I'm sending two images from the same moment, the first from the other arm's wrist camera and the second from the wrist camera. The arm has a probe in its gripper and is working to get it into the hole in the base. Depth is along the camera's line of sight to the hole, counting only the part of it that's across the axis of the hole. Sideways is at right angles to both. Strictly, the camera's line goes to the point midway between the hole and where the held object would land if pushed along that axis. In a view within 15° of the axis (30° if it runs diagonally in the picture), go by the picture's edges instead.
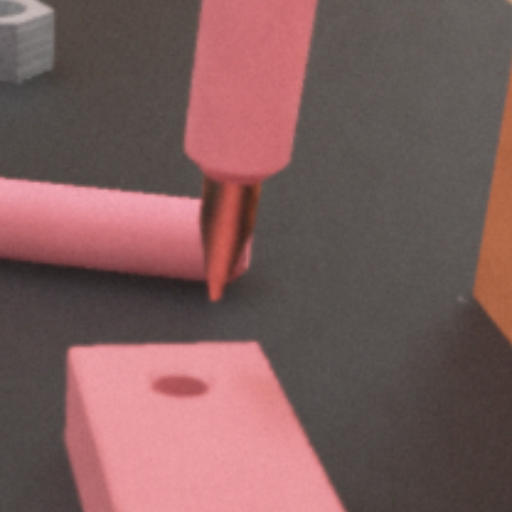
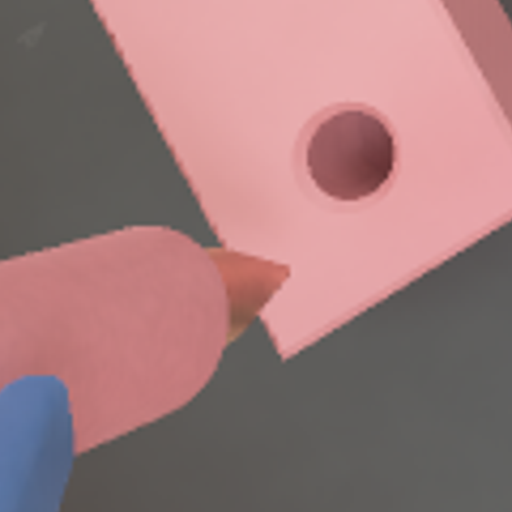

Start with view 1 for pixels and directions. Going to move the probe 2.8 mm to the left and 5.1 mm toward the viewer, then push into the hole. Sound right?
Not yet. Tilt the probe's rear end 3° to the left and 6° away from the viewer, pivoting on its tip. Then make that move, and push it straight in.
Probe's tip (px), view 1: [214, 298]
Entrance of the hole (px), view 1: [180, 381]
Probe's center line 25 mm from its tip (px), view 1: [250, 58]
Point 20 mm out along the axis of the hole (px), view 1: [194, 189]
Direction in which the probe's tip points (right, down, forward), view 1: [-0.08, 0.77, 0.63]
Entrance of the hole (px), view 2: [346, 157]
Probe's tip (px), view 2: [284, 272]
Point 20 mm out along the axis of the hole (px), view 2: [210, 224]
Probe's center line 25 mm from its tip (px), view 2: [35, 359]
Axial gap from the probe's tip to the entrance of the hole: 7.0 mm
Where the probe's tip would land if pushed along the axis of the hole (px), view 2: [328, 246]
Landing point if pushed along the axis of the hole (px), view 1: [209, 361]
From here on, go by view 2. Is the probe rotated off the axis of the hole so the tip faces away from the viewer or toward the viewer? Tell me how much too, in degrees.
Toward, 2°
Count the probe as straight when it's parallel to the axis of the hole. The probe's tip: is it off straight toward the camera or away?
Toward, by 2°.
